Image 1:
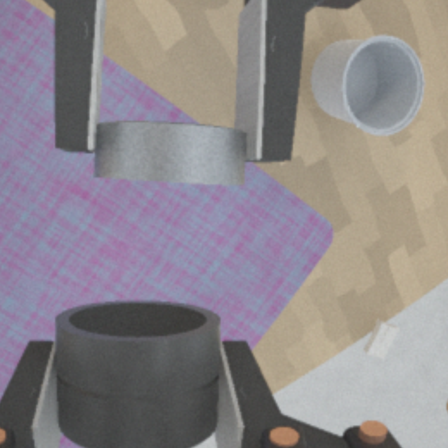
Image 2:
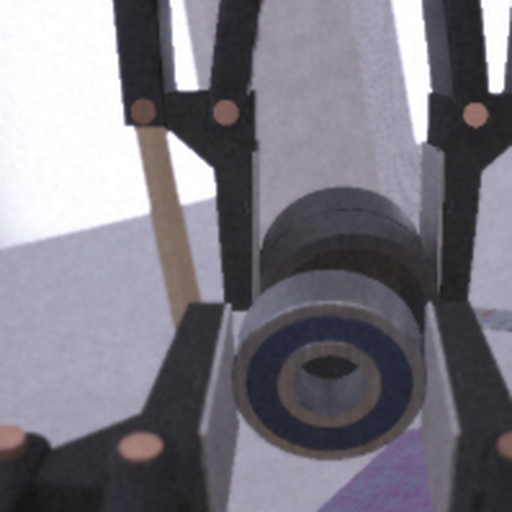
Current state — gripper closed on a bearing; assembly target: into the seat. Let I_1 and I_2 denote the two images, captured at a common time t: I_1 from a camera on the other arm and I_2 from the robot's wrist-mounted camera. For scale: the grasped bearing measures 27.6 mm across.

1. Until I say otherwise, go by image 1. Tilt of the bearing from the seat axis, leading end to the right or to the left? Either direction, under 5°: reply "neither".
neither
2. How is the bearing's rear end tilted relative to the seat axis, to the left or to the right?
right
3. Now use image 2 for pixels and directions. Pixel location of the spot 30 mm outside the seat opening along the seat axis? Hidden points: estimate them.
(365, 410)
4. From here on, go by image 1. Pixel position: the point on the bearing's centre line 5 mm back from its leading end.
(170, 153)
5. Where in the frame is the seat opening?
(137, 318)
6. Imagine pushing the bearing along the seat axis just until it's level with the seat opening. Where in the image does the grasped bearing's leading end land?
(167, 331)
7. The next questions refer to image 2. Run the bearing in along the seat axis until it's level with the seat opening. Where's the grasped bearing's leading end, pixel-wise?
(320, 268)
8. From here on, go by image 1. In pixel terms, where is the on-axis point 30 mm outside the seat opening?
(137, 171)
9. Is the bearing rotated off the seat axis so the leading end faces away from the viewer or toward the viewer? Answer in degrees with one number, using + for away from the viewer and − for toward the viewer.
-1
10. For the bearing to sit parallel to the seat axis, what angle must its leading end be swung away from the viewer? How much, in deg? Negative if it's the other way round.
1
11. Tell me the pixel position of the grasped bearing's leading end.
(168, 180)
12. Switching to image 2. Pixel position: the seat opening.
(350, 317)
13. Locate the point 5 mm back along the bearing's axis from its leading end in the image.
(329, 368)
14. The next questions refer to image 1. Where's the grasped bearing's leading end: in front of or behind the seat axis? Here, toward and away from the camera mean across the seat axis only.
in front
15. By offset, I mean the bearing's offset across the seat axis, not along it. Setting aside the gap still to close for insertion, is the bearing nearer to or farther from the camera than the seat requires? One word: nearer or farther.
nearer
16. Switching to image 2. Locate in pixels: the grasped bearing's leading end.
(329, 350)
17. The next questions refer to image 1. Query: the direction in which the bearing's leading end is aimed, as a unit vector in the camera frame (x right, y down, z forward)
[-0.06, 1.00, 0.03]
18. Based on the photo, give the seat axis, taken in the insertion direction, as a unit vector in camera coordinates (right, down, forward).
[0.00, 1.00, 0.04]
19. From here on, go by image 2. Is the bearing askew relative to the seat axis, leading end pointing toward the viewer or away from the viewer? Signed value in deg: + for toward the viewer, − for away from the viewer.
0
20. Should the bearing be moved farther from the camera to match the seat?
Yes
